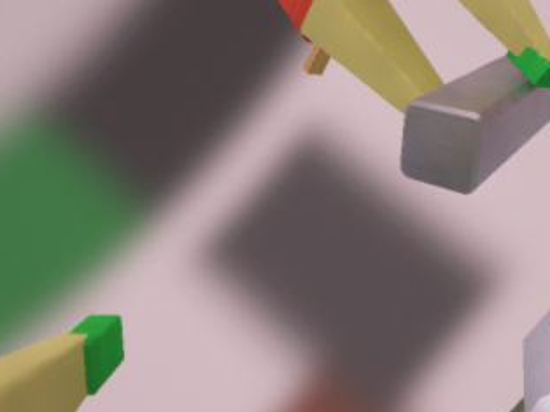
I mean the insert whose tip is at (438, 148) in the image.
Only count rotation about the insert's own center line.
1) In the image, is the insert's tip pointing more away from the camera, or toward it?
toward
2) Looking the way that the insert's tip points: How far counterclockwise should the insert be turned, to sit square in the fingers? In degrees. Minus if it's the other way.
+28.5
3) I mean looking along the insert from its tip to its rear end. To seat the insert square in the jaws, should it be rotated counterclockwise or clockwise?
clockwise
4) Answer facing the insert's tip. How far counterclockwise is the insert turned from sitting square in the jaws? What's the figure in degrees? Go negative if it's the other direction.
+28.5
